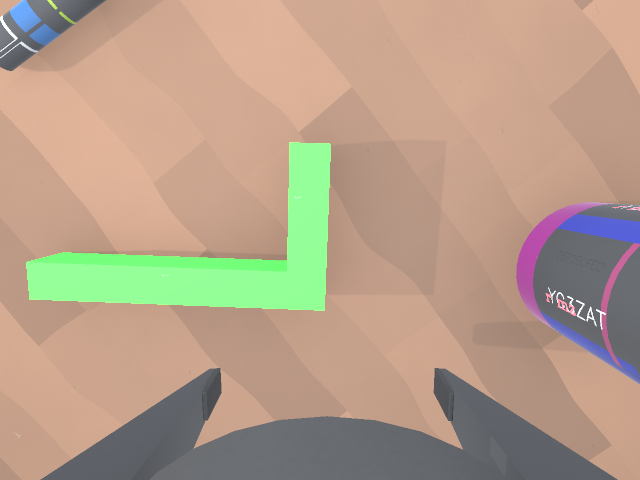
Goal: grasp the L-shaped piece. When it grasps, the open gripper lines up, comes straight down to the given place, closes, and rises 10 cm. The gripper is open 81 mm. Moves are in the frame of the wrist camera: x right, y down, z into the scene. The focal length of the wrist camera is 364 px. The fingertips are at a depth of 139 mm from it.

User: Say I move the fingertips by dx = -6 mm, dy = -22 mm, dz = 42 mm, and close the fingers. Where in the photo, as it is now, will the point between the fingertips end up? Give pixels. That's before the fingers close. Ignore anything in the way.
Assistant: (314, 303)

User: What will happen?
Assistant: A finger hits the L-shaped piece on the way in.
